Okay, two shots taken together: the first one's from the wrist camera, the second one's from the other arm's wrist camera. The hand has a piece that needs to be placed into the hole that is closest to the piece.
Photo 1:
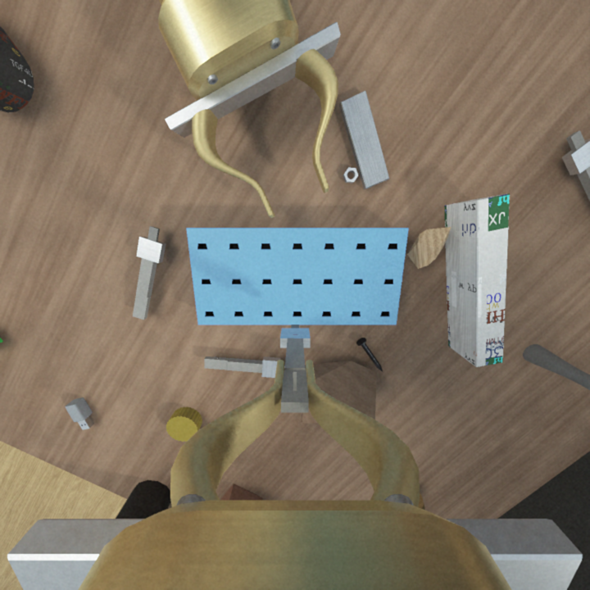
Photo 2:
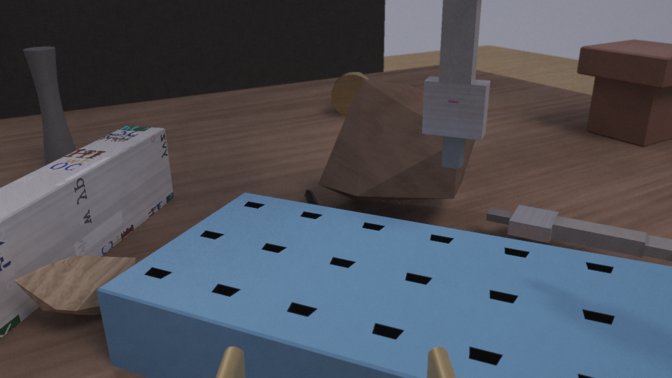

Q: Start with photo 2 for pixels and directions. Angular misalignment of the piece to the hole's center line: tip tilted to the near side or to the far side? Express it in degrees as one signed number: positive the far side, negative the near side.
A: +2

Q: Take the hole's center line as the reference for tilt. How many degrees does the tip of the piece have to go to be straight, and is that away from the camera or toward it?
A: 2°, toward the camera
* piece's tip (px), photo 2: (451, 166)
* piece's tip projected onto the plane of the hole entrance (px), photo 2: (446, 239)
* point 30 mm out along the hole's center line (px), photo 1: (297, 329)
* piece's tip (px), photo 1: (295, 326)
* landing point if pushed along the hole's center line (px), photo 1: (295, 314)
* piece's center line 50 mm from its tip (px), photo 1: (295, 364)
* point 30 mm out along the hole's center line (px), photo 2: (446, 151)

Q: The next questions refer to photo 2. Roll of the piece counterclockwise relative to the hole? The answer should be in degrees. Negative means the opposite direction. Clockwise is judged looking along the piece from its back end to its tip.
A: 0
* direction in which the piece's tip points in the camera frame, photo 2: [0.02, 0.91, 0.41]
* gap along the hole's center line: 25.4 mm
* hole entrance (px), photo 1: (297, 314)
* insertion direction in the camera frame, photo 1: [0.00, -0.27, 0.96]
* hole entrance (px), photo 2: (440, 239)

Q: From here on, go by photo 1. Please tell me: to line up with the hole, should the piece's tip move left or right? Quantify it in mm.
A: right, 1.7 mm

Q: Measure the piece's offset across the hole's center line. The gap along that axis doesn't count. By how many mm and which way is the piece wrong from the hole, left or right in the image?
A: 1.7 mm left
